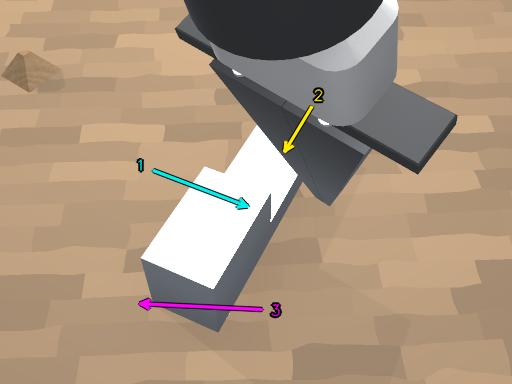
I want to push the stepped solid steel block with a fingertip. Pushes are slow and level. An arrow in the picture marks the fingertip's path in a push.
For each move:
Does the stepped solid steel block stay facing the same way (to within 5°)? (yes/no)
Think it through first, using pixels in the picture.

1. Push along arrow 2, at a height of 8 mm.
Center of mass: [231, 221]
Path: [311, 107] to [285, 151]
Looking along the push, its line passes 2 mm left of the center of mass.
That leaves almost no lever to turn it.
Answer: yes
